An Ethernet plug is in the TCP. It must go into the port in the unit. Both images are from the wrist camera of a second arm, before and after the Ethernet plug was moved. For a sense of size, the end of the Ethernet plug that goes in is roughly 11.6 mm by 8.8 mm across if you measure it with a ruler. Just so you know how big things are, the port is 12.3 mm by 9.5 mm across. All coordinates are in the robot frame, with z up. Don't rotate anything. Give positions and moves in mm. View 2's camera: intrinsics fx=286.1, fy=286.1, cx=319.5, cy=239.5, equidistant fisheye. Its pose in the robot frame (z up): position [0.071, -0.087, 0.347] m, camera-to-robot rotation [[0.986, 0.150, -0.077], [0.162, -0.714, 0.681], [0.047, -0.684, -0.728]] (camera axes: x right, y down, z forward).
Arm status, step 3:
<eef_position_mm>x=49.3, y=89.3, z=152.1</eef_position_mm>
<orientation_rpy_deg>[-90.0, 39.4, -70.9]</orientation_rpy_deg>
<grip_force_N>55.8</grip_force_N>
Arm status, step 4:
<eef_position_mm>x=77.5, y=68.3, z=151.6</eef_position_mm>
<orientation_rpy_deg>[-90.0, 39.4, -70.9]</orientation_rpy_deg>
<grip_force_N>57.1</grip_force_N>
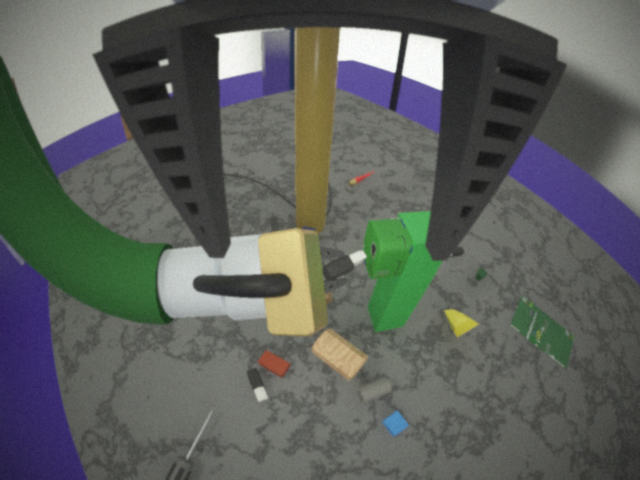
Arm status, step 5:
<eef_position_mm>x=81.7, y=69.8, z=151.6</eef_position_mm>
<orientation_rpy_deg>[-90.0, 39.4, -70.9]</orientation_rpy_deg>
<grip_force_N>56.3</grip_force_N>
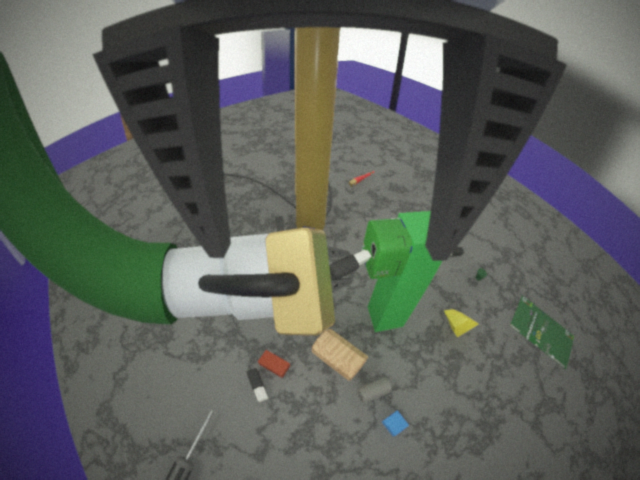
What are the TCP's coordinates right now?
x=81.7, y=69.8, z=151.6
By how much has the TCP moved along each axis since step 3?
x=32.4, y=-19.5, z=-0.5
